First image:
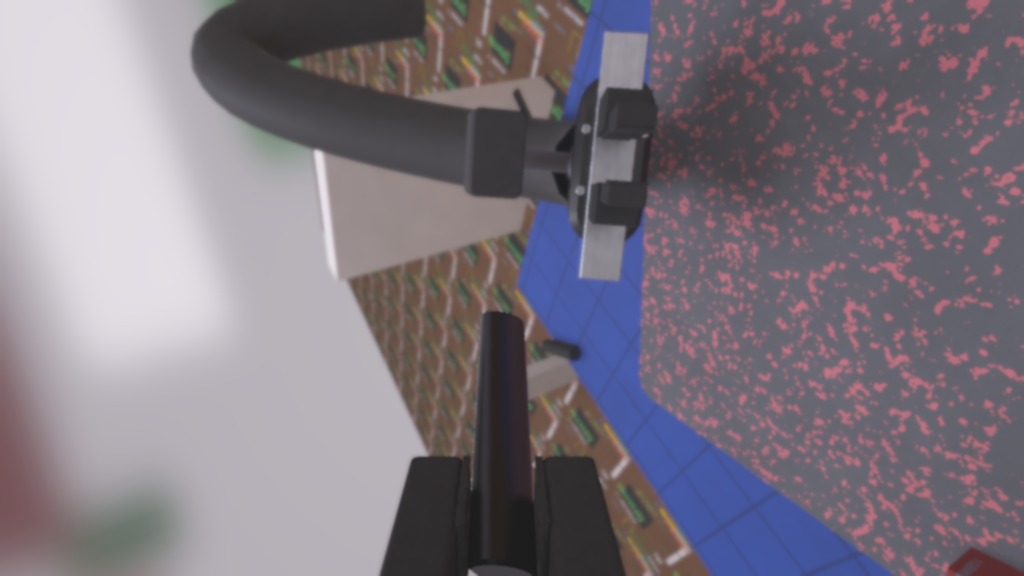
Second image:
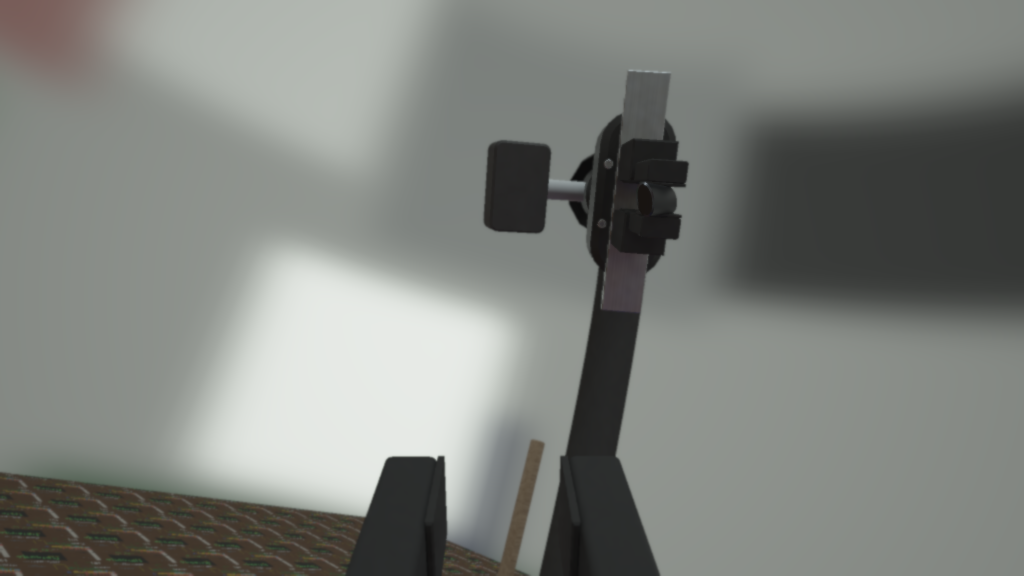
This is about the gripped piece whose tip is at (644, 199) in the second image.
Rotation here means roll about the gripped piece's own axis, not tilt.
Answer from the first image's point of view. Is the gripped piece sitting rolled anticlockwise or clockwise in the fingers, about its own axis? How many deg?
17 degrees clockwise
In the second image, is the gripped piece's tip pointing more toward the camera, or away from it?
Toward
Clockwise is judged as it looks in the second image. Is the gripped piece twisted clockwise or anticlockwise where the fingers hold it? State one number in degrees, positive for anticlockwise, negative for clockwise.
17
